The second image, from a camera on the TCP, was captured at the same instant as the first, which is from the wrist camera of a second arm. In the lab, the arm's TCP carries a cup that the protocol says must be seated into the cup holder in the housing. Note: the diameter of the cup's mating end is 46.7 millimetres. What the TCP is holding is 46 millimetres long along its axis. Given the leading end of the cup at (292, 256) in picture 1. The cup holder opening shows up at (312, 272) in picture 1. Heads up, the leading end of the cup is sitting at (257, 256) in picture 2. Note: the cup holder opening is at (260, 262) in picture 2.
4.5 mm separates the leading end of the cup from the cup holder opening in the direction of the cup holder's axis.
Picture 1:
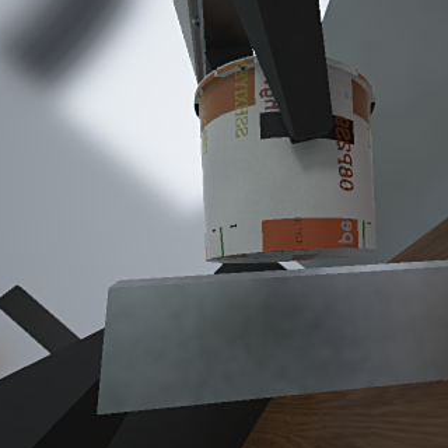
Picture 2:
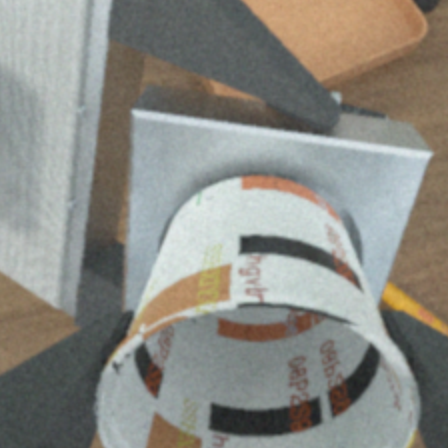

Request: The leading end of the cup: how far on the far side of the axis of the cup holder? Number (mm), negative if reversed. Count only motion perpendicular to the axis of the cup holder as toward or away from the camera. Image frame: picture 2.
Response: -6

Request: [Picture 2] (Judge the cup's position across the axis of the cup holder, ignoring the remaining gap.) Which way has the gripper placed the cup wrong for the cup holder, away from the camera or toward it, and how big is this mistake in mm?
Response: Toward the camera, 6 mm.

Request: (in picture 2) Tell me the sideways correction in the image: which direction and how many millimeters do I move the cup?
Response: Right, 1 mm

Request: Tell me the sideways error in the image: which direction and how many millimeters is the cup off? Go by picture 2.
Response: Left, 1 mm

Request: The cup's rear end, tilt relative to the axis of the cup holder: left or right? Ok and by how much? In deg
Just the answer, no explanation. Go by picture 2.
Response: 0°

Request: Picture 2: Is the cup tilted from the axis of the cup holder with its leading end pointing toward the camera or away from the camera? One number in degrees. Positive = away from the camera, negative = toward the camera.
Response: 0

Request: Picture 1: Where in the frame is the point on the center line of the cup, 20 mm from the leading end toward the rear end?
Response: (289, 188)

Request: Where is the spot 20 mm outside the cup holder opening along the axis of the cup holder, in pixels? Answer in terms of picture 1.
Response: (308, 203)

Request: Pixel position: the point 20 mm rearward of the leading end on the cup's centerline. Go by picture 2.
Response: (257, 313)

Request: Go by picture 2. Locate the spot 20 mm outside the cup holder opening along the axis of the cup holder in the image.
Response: (261, 317)

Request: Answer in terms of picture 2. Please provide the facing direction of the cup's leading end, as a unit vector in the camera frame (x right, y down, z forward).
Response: [0.00, -0.45, 0.89]

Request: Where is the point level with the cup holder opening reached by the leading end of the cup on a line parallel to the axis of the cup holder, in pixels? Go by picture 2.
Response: (257, 245)

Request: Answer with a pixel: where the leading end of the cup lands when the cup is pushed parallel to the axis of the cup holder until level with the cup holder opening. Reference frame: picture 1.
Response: (293, 273)
